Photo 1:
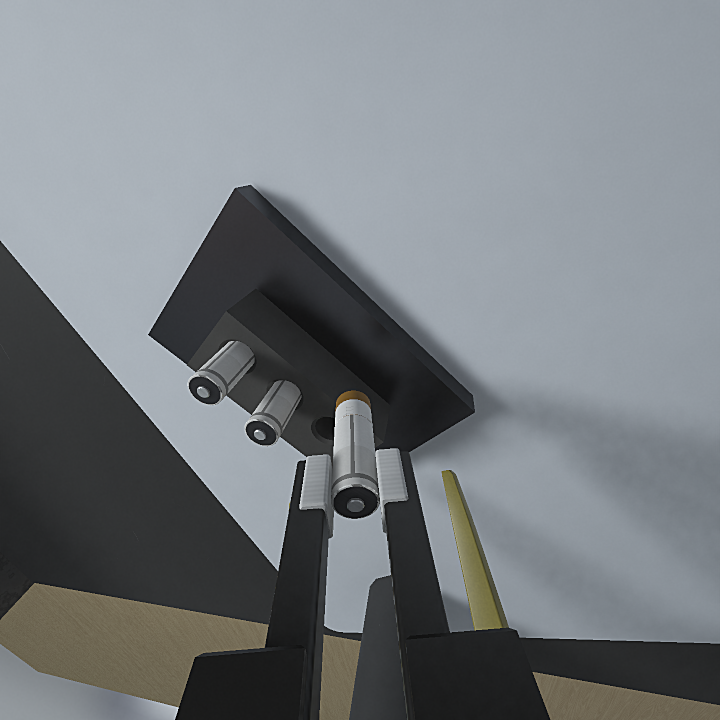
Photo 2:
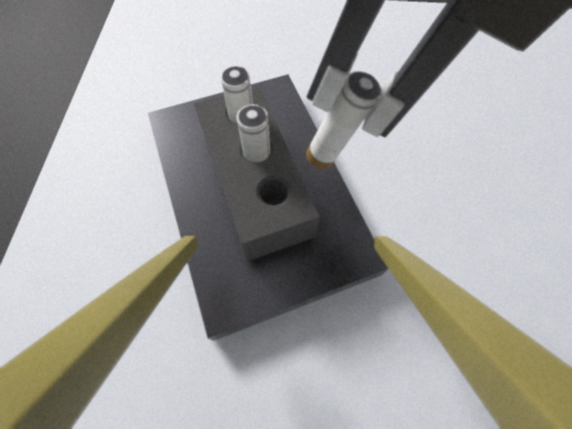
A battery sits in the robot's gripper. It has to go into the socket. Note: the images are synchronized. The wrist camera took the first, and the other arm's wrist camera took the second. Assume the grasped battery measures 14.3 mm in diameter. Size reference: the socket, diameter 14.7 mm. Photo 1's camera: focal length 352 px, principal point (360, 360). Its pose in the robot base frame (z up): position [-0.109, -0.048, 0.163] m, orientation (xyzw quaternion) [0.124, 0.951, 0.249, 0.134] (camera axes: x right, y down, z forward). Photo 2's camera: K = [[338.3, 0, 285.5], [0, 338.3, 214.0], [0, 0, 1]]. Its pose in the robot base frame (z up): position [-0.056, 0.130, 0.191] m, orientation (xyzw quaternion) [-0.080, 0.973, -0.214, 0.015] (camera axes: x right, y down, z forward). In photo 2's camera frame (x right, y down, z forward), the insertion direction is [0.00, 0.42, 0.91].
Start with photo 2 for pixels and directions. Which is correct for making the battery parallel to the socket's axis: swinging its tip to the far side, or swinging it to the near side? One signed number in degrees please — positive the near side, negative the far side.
1

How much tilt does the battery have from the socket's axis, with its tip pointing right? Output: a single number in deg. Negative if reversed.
-13

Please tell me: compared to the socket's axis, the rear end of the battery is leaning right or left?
Right

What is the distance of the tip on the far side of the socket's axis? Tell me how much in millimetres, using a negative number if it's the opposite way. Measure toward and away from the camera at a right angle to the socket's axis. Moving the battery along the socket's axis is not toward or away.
16.6

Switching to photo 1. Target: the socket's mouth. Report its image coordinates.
(329, 431)

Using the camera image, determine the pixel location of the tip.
(353, 404)

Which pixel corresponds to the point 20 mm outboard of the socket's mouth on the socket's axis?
(316, 462)

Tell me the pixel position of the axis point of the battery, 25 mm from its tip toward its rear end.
(354, 445)

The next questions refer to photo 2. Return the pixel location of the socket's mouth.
(273, 190)

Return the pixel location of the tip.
(320, 157)

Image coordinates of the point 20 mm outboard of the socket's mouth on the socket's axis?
(272, 169)

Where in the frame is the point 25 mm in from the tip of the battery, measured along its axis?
(338, 126)

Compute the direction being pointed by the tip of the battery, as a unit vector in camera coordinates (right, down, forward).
[-0.23, 0.37, 0.90]

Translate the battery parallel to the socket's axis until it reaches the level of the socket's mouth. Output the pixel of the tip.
(318, 165)

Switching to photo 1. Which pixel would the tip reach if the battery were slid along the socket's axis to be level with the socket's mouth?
(356, 393)
